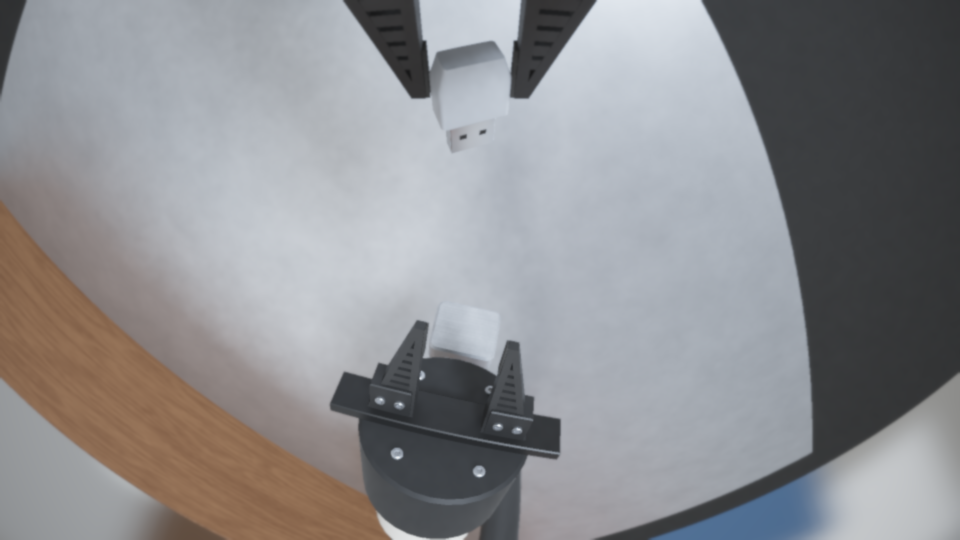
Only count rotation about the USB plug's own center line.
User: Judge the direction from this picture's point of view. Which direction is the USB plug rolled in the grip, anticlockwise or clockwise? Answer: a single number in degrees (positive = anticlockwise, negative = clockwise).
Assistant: 19.4

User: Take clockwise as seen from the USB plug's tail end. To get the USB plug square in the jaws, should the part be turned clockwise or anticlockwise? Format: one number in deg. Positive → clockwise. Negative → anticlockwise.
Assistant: 19.4

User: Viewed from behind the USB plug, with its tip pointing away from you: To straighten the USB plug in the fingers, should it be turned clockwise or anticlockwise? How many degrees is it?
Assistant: clockwise, 19.4 degrees
